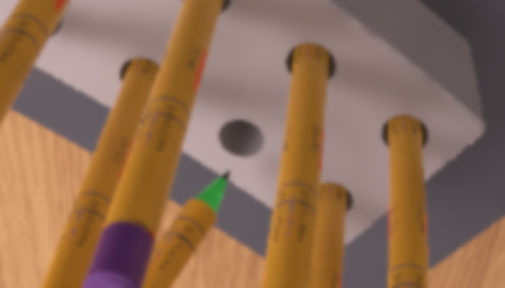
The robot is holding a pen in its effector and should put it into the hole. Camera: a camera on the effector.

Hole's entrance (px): [241, 138]
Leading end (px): [229, 171]
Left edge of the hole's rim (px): [218, 133]
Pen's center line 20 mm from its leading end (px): [189, 228]
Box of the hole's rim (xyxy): [218, 119, 264, 157]
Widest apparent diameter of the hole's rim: 47 px
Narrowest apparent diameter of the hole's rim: 36 px
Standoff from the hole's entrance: 10.8 mm
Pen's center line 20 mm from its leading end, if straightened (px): [217, 226]
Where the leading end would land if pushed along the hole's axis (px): [234, 144]
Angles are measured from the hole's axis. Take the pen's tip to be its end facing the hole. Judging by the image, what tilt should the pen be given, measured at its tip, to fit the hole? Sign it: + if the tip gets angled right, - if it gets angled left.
-17.3°
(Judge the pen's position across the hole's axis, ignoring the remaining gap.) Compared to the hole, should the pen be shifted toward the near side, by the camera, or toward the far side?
Toward the near side, 2.3 mm.
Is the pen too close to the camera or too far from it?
Too far
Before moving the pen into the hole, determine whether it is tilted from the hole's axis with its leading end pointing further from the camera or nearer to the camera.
Nearer
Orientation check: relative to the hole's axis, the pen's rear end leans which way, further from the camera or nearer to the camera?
Further
